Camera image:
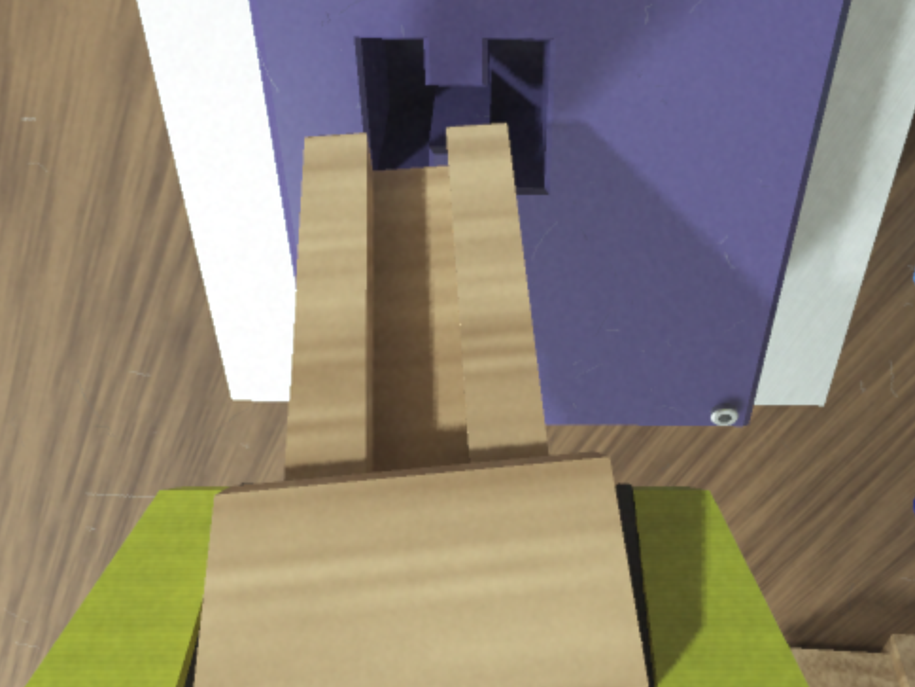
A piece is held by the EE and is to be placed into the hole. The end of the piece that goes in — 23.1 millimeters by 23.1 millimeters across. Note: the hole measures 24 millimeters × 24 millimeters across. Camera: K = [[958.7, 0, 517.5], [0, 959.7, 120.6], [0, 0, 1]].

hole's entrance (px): [457, 120]
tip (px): [413, 187]
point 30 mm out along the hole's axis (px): [443, 280]
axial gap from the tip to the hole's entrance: 11.9 mm
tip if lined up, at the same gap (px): [452, 175]
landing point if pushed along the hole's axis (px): [421, 131]
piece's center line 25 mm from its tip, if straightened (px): [391, 340]
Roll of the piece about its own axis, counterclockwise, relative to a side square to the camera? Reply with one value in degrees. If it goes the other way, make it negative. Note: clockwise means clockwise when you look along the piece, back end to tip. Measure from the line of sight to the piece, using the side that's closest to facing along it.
3
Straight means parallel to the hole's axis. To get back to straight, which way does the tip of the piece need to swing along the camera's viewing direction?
Away from the camera
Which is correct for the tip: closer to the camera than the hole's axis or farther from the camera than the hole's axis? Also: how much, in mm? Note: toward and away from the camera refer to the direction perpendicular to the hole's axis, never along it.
2.5 mm farther
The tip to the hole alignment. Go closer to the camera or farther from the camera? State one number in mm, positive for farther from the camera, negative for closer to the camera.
-2.5
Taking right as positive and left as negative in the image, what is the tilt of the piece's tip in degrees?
-8°
